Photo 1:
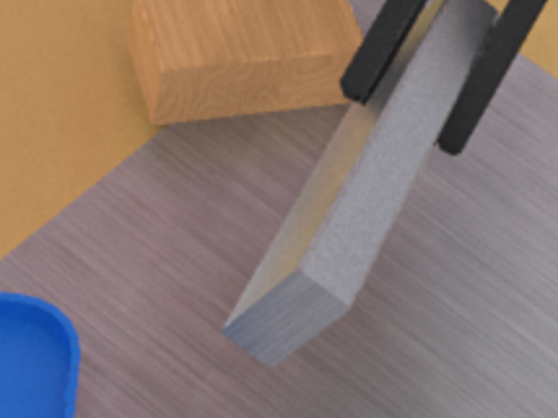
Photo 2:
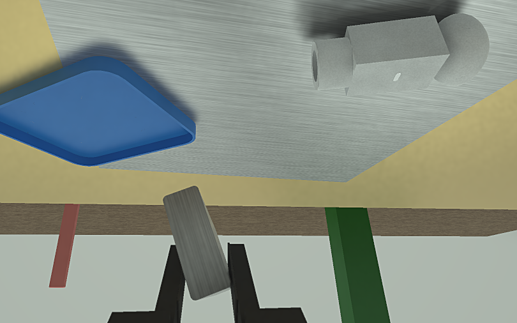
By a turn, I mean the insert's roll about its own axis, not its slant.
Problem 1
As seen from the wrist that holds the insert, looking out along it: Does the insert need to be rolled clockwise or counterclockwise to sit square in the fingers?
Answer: clockwise
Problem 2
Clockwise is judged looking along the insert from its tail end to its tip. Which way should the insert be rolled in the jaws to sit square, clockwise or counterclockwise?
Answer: clockwise
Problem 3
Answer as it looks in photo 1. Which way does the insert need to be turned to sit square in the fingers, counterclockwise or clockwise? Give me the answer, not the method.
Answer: counterclockwise
